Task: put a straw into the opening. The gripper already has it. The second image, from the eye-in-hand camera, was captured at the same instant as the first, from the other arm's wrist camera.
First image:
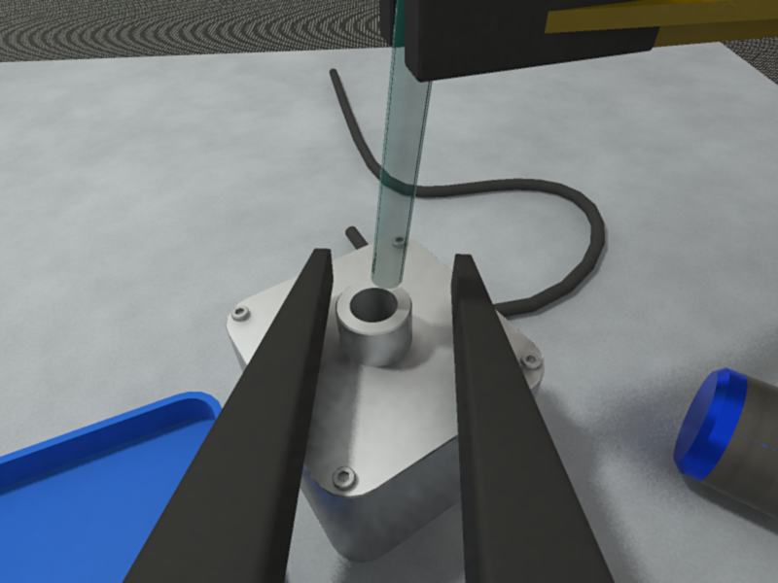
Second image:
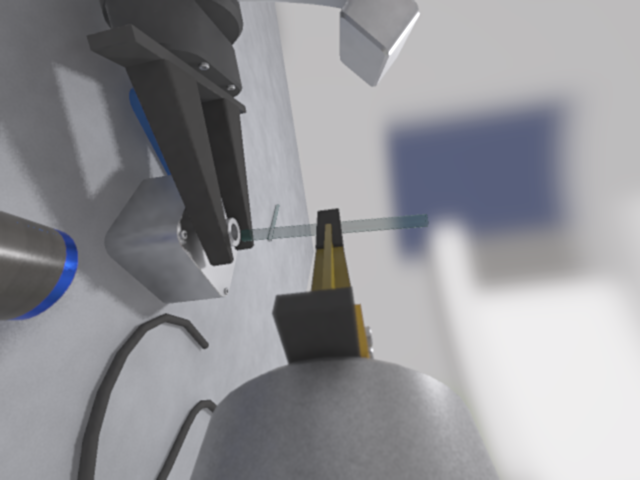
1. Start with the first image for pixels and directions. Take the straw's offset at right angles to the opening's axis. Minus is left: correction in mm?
-3.5 mm
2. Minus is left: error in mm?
3.5 mm
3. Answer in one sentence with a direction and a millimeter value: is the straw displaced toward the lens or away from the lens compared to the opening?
It is displaced 2.3 mm away from the lens.
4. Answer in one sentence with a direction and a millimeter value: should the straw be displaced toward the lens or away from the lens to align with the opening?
It should be displaced 2.3 mm toward the lens.
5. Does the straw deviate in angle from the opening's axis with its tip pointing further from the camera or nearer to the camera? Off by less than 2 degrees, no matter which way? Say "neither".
neither
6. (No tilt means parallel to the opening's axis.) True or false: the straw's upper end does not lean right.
false
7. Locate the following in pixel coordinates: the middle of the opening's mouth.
[373, 304]
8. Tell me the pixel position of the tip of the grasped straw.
[386, 278]
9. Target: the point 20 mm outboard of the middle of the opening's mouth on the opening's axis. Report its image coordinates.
[368, 240]
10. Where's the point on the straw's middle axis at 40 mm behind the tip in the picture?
[406, 117]
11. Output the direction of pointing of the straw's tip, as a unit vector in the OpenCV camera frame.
[-0.10, 0.72, 0.69]
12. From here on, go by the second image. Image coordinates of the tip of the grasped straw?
[243, 235]
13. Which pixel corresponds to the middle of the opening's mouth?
[234, 232]
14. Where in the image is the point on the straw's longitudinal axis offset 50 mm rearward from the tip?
[318, 229]
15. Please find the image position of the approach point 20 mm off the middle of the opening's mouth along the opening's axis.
[264, 228]
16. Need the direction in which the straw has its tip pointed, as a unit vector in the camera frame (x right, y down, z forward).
[-0.98, 0.08, 0.18]
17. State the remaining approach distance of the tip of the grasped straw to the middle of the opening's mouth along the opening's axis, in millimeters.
6.4 mm
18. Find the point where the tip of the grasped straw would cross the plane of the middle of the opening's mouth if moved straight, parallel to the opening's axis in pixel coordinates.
[233, 236]
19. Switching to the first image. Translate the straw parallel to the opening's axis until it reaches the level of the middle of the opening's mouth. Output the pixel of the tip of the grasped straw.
[387, 296]
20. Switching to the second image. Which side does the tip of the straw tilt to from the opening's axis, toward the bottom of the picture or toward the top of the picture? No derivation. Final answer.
Up
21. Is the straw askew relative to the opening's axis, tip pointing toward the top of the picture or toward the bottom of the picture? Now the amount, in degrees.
Up, 2.4 degrees
